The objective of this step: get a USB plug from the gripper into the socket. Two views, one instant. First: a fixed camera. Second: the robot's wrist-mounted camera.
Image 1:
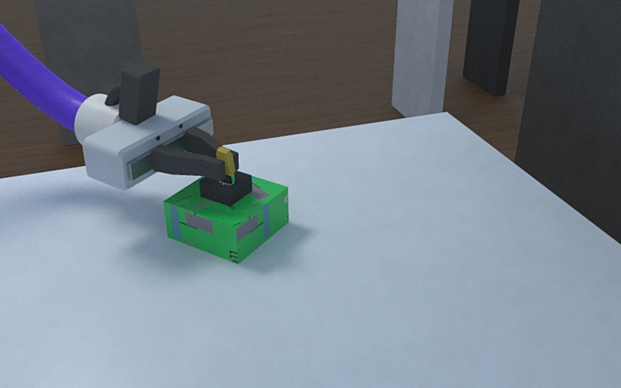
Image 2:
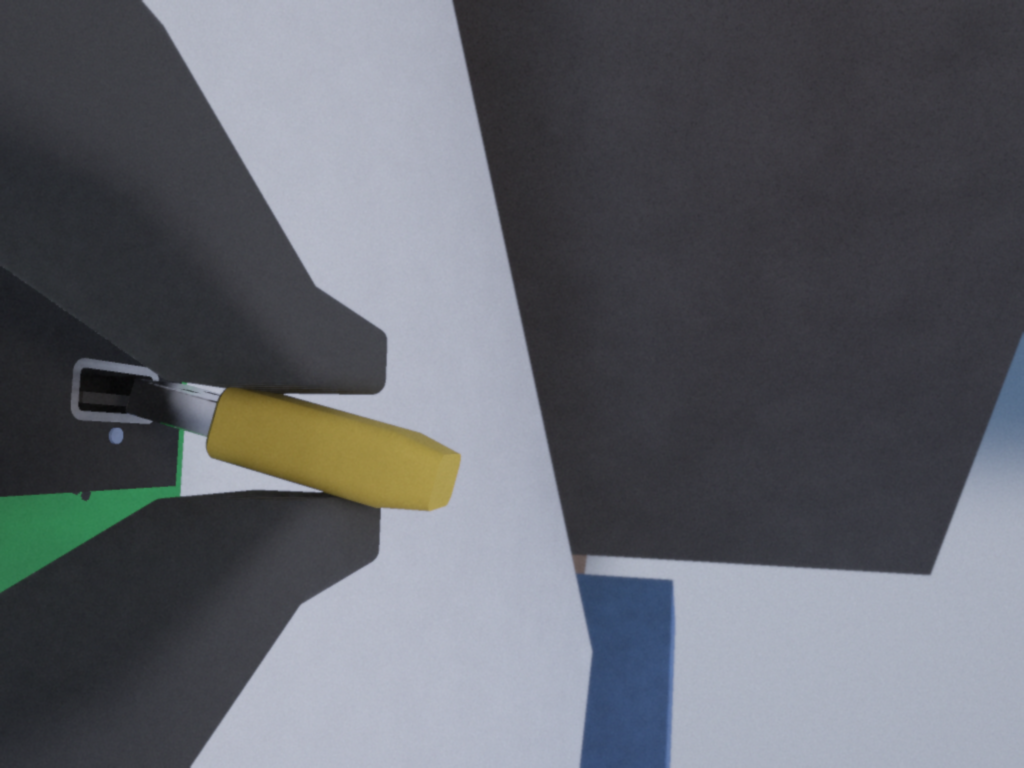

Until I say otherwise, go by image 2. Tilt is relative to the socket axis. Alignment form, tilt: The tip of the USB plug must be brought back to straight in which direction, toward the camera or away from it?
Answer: The tip must be brought back 4° away from the camera.

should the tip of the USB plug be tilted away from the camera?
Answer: yes

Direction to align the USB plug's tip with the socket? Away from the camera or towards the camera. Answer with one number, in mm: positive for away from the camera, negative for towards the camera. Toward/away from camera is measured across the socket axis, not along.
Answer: -3

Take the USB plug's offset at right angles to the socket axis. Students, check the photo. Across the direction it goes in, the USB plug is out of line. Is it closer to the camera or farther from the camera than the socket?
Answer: Farther

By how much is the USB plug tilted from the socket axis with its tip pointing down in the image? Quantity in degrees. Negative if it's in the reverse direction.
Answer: -14

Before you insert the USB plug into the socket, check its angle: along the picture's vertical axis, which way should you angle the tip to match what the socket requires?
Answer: Down
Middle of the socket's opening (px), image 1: [226, 182]
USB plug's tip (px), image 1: [229, 180]
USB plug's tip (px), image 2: [157, 398]
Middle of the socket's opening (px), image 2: [117, 392]
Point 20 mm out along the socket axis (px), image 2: [259, 394]
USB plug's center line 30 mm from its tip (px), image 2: [371, 459]
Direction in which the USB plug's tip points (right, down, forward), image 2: [-0.95, -0.25, 0.17]
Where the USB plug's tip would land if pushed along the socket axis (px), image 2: [136, 397]
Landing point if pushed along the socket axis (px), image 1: [229, 183]

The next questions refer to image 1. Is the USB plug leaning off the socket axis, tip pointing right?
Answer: Yes
